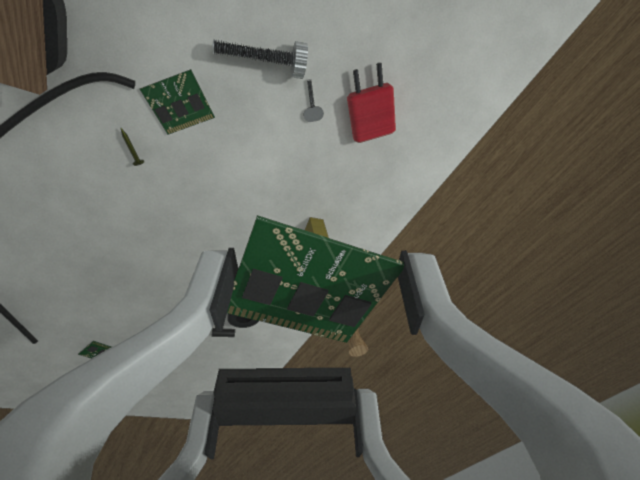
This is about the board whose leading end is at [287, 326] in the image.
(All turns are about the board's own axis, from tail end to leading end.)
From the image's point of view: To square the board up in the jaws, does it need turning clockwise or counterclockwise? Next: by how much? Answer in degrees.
1° clockwise
